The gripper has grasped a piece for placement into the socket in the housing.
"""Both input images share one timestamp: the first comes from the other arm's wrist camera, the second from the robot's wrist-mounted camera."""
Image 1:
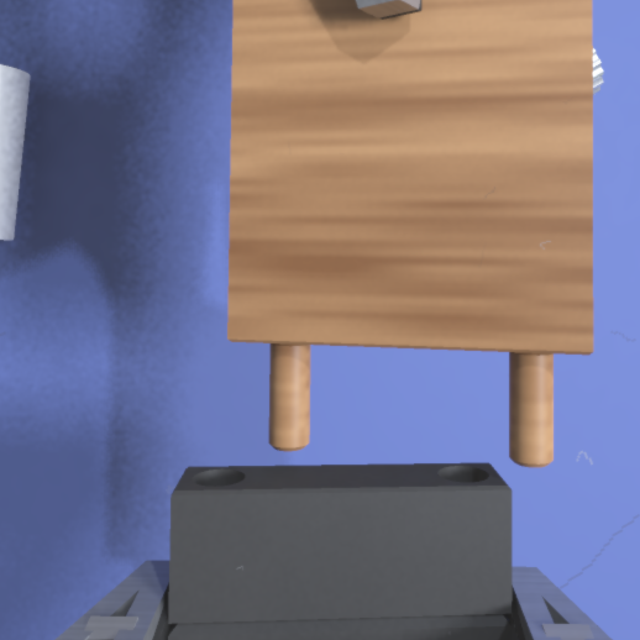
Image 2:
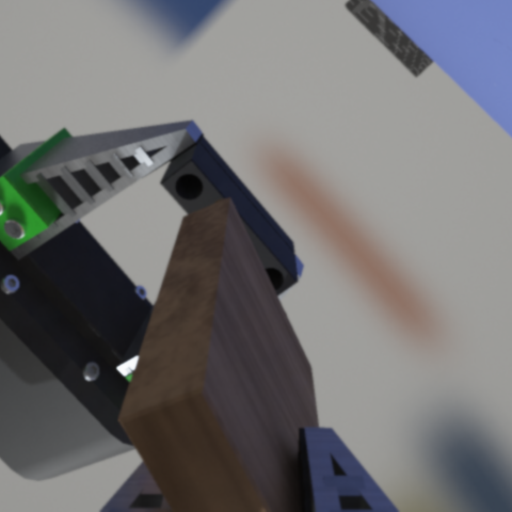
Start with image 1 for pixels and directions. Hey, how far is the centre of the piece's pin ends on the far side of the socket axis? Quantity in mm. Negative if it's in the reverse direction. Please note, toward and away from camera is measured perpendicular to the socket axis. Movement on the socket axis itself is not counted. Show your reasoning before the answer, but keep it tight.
Image 1: tip at (406, 454), socket at (342, 475)
Image 2: tip at (251, 263), socket at (230, 234)
Let g be the gap along the axis, d the offset away from image 1's camera, and s the offset to the right in image 1
s ≈ 7.8 mm
In image 1 it looks 2.5 mm out along the axis: 0.95 g + 0.31 d - 0.01 s = 2.5
In image 2 it looks 5.5 mm across the axis (right is positive): 0.76 d + 0.64 s = 5.5
Solving: g = 2.5 mm, d = 0.7 mm
=> 0.7
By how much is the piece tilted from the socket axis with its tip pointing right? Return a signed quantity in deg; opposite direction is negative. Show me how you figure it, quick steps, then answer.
Tip at (406, 454)
50 mm back along its center line: (409, 55)
If it were straight, that would be at (409, 55)
The difference has a component of 0.0 px left
At about 7.89 px/mm, that's 0.0 / 7.89 = 0.0 mm
Its back end leans asin(0.0 / 50) = 0° that way
=> 0
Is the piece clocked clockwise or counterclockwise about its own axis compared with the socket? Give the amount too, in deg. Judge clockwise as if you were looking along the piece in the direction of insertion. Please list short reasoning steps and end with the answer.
Across its tip, its midline runs from (270, 445) to (552, 464)
Matched to the socket, that would run from (263, 456) to (544, 452)
So it's rolled about 15° clockwise
=> clockwise, 15°
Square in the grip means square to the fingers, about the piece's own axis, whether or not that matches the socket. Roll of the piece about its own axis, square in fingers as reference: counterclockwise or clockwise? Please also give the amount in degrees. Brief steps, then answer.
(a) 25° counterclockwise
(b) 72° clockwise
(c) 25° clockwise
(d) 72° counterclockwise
Across its tip, its midline runs from (270, 445) to (552, 464)
Square in the fingers, that would run from (298, 431) to (542, 483)
So it's rolled about 25° counterclockwise
=> a
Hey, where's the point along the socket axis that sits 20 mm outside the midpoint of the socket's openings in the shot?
(344, 312)
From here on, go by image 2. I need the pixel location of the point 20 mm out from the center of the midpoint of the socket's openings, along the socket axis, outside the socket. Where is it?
(225, 275)
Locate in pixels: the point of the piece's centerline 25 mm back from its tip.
(248, 323)
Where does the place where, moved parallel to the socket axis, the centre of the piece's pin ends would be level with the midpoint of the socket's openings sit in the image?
(251, 258)
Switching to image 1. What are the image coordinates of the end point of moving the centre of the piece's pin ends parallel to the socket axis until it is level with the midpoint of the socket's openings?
(406, 475)
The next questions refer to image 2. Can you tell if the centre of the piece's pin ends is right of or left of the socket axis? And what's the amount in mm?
right, 5.2 mm
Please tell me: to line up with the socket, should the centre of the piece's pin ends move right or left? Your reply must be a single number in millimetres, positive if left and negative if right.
5.2
